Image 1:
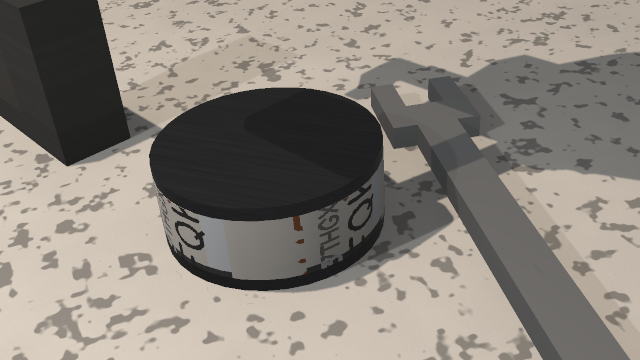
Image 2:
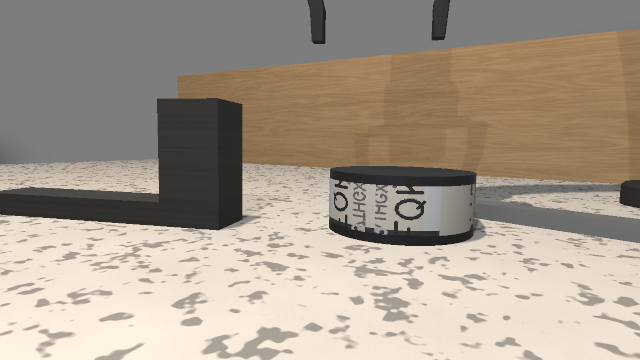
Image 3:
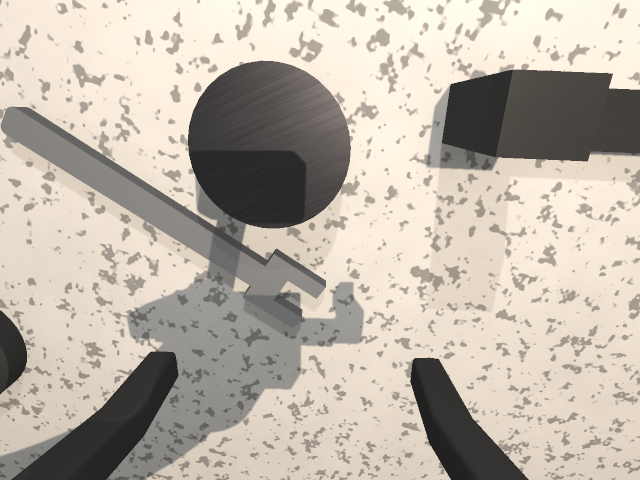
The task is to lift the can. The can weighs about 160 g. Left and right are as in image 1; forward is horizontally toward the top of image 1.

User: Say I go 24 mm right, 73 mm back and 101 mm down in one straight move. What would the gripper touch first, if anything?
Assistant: The can
